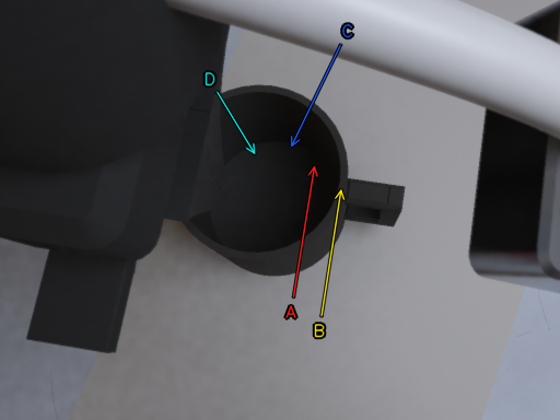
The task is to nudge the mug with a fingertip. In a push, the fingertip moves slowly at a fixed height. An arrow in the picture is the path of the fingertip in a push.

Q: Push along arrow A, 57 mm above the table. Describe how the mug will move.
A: It slides, and turns counterclockwise by about 40° (seen from above).
